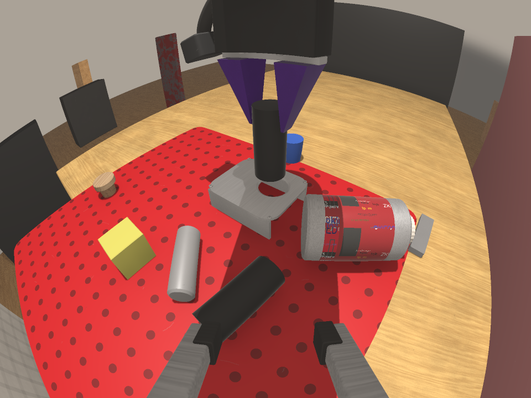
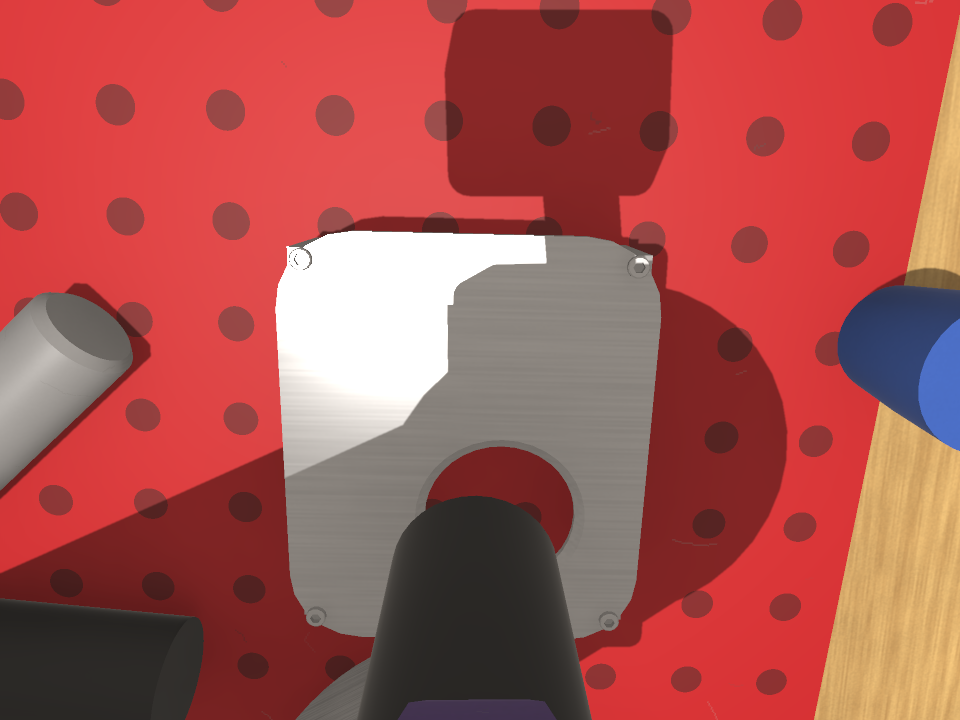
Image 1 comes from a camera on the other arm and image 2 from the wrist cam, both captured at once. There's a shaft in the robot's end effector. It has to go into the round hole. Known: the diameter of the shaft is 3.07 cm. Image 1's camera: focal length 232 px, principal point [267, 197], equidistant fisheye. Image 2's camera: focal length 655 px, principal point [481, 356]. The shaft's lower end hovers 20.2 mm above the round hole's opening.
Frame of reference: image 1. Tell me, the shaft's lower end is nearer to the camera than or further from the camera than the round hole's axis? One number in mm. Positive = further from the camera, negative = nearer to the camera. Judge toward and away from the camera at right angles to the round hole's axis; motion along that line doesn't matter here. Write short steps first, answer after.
Image 1: tip at [270, 172], round hole at [273, 185]
Image 2: tip at [474, 571], round hole at [499, 519]
Let g be the gap along the axis, d the offset away from image 1's camera, and s the offset to the right in image 1
s ≈ -3.3 mm
In image 1 it looks 13.1 mm out along the axis: 0.78 g + 0.63 d + 0.01 s = 13.1
In image 2 it looks -5.4 mm across the axis (right is positive): 0.87 d + 0.5 s = -5.4
Solving: g = 20.3 mm, d = -4.3 mm
Answer: -4.3
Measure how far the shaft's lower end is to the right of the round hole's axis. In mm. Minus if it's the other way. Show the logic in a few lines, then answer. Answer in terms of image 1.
Tip at [270, 172], round hole at [273, 185]
Gap along the axis ≈ 20.2 mm
Pushed straight in, it lands at [270, 188]
Its miss has a component of 3.1 px to the left
Scale that way ≈ 0.94 px/mm
Offset = 3.1 / 0.94 = 3.3 mm
Answer: -3.3
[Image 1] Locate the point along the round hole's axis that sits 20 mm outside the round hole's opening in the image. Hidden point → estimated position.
[273, 170]
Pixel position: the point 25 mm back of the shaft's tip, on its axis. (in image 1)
[270, 150]
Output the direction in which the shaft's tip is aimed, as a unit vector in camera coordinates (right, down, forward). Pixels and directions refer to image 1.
[0.01, 0.75, 0.67]
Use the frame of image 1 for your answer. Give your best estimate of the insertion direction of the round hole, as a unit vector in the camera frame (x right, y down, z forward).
[0.01, 0.75, 0.67]
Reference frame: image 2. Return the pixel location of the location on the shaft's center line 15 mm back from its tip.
[474, 623]
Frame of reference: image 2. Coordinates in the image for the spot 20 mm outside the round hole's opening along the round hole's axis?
[503, 572]
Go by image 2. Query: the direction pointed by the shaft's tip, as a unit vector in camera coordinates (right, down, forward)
[-0.01, -0.25, 0.97]
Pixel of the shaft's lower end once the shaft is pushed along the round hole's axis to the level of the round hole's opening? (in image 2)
[474, 518]
